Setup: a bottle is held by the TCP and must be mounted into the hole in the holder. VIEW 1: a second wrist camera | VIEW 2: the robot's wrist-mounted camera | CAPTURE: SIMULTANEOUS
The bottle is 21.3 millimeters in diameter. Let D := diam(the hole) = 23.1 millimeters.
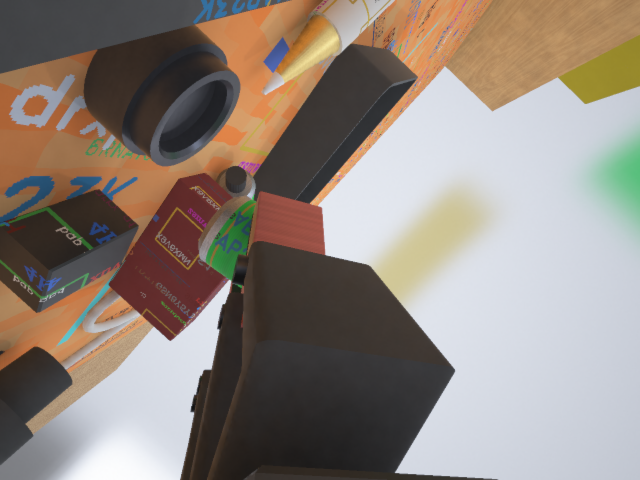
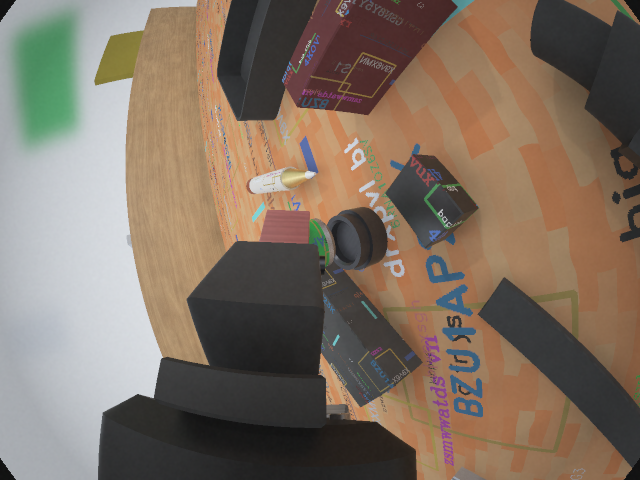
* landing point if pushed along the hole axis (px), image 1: (163, 172)
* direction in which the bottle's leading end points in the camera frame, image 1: [-0.82, -0.57, 0.04]
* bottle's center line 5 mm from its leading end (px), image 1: (234, 234)
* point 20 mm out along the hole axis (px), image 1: (255, 174)
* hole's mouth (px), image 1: (198, 121)
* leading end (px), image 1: (219, 223)

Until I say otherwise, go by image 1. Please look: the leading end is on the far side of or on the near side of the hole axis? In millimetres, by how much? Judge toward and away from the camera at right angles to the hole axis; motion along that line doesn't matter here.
7 mm to the far side

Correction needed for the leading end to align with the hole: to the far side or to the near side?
near side

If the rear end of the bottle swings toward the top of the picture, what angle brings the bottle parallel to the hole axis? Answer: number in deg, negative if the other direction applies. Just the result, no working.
-8

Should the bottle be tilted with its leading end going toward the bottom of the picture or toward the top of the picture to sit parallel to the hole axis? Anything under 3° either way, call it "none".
up

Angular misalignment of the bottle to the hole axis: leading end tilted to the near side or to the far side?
far side

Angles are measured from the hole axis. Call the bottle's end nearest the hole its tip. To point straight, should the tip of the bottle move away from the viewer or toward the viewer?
toward

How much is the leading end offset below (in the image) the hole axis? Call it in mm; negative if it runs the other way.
16
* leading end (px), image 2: (325, 240)
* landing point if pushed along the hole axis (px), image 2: (359, 231)
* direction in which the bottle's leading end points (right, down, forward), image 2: [0.88, -0.28, 0.39]
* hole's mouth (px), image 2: (341, 243)
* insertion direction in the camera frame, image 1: [-0.73, -0.68, -0.02]

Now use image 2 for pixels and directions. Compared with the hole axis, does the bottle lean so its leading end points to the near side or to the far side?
near side

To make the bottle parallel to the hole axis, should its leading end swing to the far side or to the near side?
far side
